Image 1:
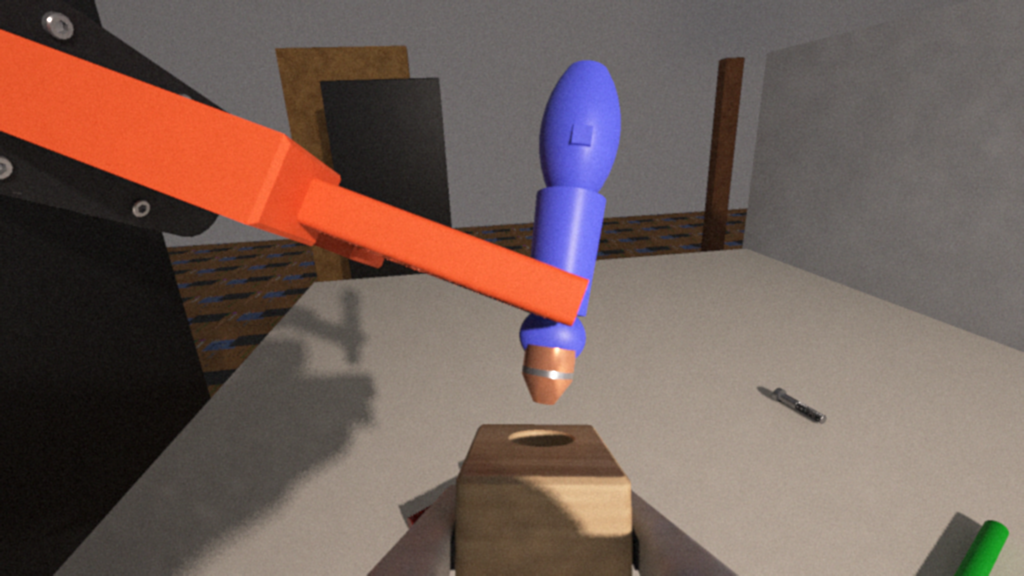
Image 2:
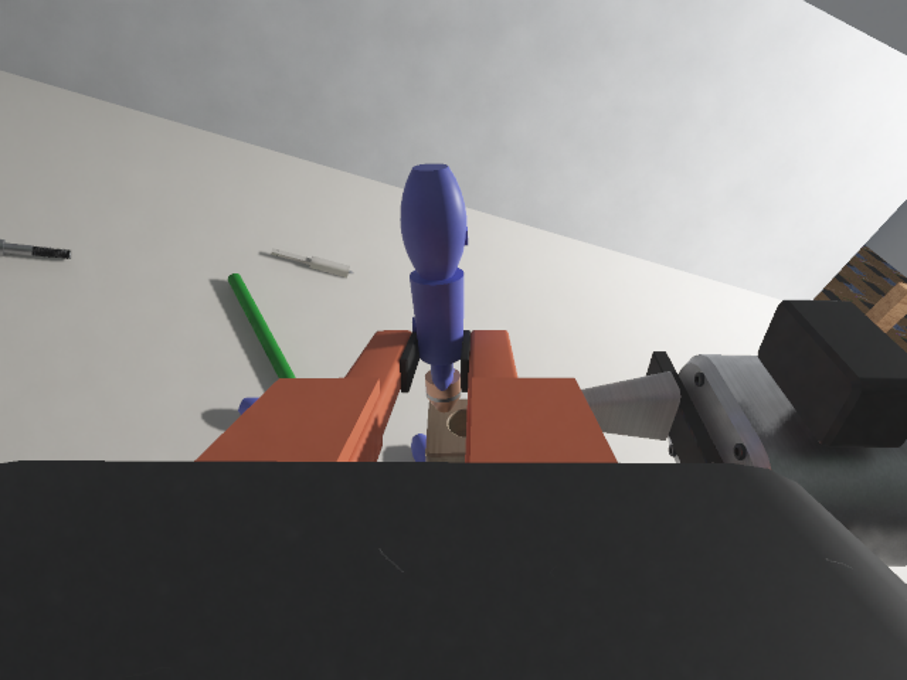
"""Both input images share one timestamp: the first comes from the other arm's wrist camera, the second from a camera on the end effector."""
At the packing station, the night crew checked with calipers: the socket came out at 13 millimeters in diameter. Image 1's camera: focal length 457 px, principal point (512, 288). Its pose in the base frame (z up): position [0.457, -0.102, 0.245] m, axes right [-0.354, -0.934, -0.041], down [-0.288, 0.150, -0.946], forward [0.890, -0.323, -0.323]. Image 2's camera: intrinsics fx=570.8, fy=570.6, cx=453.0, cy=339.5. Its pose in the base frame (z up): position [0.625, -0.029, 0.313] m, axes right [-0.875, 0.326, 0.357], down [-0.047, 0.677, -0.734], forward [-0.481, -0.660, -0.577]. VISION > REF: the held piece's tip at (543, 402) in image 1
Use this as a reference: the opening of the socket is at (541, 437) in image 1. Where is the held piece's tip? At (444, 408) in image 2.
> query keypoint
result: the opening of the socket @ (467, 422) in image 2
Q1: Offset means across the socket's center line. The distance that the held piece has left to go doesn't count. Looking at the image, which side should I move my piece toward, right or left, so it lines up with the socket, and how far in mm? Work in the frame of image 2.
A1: Right, 7.3 mm
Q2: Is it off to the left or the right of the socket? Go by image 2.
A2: left
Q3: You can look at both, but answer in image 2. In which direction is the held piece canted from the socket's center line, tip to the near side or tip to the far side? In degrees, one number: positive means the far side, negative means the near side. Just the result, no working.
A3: -8
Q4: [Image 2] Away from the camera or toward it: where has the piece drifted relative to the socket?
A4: Away from it
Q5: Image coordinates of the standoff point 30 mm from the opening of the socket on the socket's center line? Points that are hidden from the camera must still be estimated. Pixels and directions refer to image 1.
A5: (541, 291)
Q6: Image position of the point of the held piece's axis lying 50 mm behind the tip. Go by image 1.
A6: (572, 183)
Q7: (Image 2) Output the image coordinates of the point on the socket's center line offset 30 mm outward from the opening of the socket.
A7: (465, 350)
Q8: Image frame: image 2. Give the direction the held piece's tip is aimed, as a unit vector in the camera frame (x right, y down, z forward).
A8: [0.04, 0.88, 0.47]
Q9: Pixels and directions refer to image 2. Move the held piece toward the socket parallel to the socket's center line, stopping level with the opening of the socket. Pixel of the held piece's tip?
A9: (445, 421)
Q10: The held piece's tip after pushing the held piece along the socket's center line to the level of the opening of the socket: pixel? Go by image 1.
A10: (543, 429)
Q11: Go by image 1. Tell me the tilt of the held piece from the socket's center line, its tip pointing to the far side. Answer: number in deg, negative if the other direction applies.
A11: -1
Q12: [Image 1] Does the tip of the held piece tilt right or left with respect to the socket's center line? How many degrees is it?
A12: left, 8°
